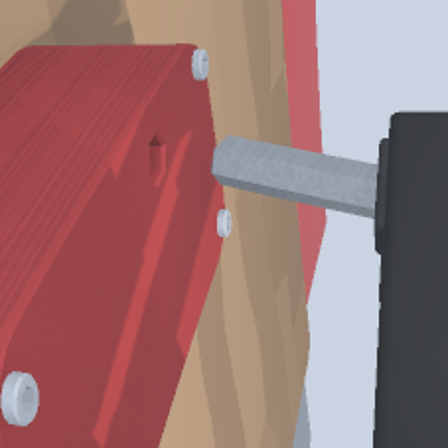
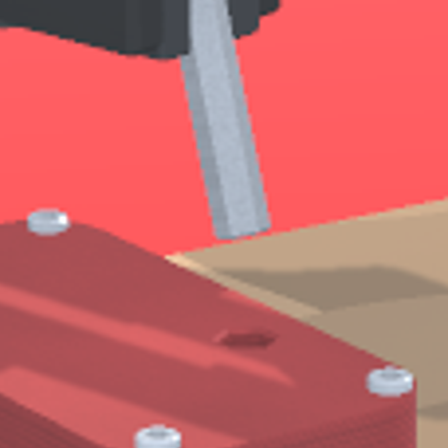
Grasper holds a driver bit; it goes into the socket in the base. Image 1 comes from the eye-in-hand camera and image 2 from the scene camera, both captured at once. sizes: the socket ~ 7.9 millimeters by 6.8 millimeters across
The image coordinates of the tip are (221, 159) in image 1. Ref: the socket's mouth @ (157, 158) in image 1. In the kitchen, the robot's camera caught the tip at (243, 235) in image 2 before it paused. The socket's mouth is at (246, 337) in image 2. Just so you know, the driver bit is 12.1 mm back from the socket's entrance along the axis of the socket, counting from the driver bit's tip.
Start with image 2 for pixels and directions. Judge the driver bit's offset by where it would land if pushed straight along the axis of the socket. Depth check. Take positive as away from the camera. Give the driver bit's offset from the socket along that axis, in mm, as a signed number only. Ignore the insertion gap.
+6.0
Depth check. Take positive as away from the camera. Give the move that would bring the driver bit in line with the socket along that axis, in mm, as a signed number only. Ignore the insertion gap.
-6.0
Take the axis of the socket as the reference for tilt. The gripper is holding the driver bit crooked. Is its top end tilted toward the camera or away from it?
away
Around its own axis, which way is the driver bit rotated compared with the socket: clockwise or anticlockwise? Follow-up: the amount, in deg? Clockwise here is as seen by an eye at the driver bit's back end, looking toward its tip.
Unclear from this view: probably between 14° clockwise and 15° anticlockwise. A closer look or another angle would help.
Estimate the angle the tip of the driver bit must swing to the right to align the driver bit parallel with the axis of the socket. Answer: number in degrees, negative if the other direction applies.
-11
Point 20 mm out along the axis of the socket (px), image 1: (281, 160)
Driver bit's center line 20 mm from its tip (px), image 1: (347, 186)
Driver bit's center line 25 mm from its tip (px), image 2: (206, 47)
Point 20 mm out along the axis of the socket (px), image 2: (244, 192)
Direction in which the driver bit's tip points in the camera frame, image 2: [0.21, 0.97, 0.13]
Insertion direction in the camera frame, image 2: [0.04, 0.93, 0.37]
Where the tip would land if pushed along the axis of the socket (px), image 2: (244, 322)
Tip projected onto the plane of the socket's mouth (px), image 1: (144, 157)
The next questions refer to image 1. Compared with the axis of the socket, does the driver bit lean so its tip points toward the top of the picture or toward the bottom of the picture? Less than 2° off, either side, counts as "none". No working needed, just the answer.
Up
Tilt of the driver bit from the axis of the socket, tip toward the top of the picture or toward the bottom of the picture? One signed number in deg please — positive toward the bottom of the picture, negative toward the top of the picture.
-10
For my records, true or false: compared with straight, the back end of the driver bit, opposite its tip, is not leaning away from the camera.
True
